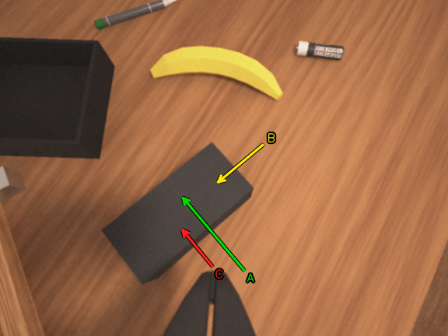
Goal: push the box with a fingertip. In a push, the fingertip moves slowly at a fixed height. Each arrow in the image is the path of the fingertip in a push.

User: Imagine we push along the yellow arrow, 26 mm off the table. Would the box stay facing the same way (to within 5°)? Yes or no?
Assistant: Yes
